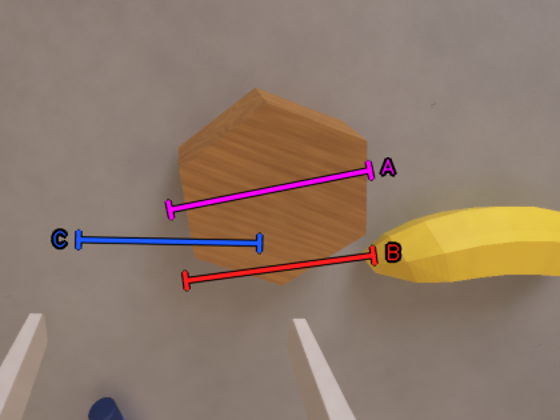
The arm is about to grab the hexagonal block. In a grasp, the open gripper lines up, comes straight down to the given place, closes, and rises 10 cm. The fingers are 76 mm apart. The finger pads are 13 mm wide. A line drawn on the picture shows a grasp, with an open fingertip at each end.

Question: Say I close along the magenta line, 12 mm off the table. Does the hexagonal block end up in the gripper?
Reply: Yes
